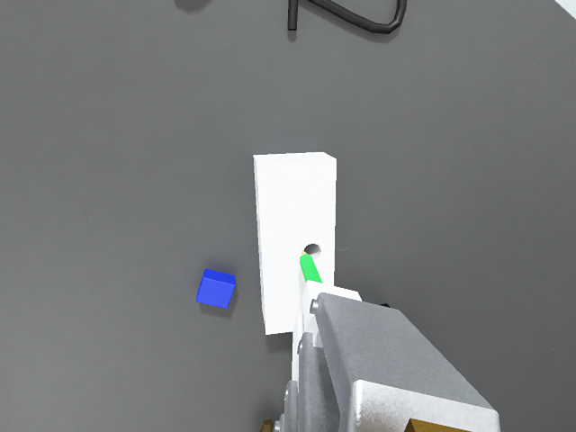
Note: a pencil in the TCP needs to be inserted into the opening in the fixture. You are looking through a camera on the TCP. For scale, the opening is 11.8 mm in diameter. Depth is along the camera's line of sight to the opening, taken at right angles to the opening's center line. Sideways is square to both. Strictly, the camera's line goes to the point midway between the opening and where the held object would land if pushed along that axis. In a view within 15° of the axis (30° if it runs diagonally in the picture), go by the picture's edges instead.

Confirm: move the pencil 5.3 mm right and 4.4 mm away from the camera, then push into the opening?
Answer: Not yet. Tilt the pencil's back end 2.3° right and 3.0° away from the camera, pivoting on its leading end. Then make that move, and guide it straight in.
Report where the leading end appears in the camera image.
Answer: (302, 251)
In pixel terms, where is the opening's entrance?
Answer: (312, 252)
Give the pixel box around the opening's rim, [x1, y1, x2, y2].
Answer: [303, 244, 321, 261]
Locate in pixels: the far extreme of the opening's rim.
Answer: (316, 259)
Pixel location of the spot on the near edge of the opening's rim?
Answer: (308, 245)
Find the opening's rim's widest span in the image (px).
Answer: 18
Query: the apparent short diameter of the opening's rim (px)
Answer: 16
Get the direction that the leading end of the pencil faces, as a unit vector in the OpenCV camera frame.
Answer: [-0.10, -0.28, 0.96]
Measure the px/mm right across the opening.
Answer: 1.5
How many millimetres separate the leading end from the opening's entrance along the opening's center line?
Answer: 0.2 mm
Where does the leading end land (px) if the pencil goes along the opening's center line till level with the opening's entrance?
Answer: (302, 251)
